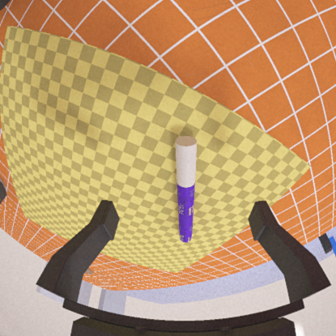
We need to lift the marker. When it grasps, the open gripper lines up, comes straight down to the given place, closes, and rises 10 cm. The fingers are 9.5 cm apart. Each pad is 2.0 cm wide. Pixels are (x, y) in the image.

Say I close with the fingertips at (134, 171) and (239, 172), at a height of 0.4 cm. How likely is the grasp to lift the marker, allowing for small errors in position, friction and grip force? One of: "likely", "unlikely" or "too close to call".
likely
